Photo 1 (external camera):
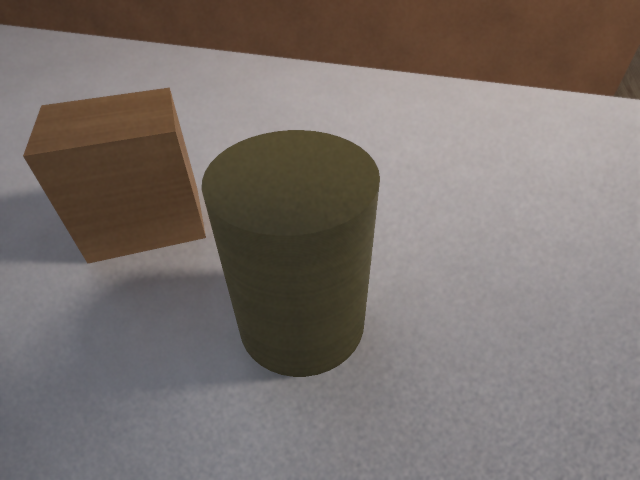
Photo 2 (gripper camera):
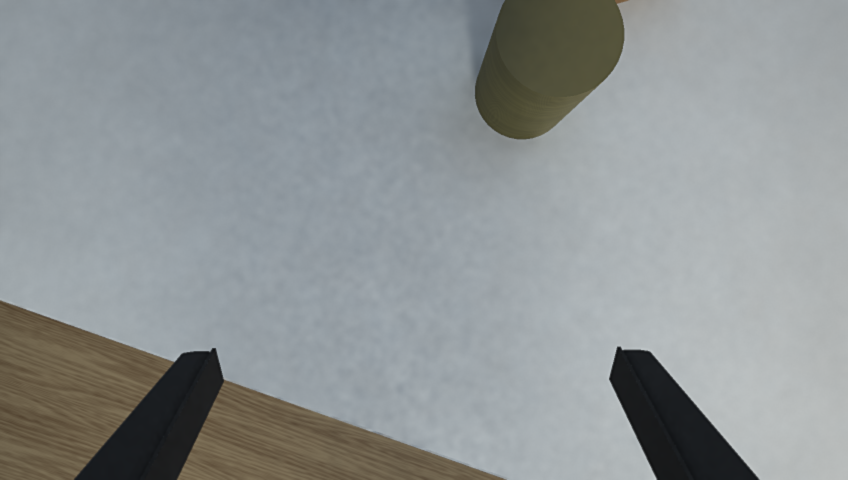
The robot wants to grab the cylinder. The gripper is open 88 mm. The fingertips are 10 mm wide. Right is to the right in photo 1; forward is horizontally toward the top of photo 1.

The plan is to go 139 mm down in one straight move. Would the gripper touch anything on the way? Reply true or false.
false
